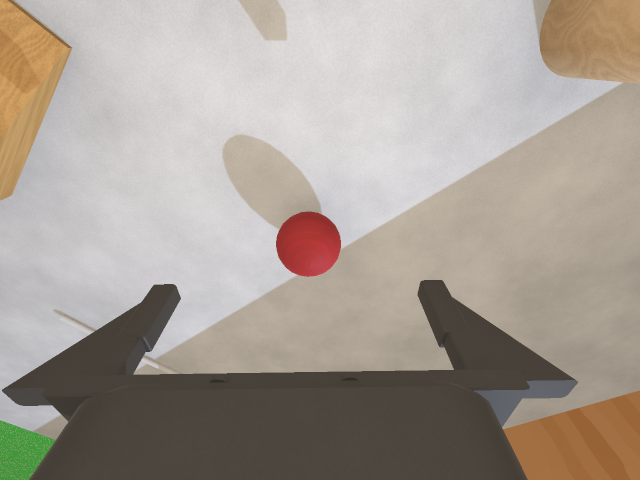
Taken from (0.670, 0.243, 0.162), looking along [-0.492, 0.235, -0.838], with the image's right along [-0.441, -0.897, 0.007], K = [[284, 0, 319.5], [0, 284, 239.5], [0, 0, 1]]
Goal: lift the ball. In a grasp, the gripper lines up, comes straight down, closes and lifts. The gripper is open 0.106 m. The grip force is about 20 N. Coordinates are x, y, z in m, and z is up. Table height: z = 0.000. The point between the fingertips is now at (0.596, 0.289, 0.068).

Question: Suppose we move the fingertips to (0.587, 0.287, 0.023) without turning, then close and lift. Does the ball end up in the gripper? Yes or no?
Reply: Yes
